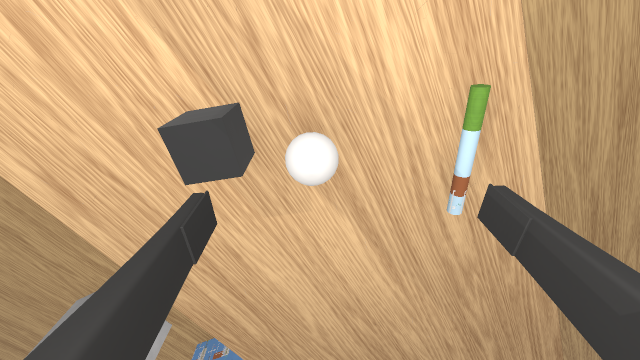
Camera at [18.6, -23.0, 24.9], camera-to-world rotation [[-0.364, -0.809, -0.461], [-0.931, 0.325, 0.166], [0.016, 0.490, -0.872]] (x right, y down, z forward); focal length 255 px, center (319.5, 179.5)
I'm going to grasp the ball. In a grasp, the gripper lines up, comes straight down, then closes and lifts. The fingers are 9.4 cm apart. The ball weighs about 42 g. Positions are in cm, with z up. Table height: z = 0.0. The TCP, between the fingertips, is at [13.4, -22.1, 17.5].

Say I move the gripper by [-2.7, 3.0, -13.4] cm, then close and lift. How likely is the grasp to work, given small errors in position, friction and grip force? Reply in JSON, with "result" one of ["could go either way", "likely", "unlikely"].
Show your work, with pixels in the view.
Open fingertips: [254, 151] and [362, 149]
Their height above the table: 4.2 cm
Way in: clear.
The fingers overlap it by 0.8 cm from their tips.
They meet a corner or a slope.
That's too steep for friction to hold.
Answer: {"result": "unlikely"}

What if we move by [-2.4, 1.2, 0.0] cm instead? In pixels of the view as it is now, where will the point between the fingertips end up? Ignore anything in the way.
[338, 259]

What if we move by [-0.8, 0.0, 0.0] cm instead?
[355, 221]
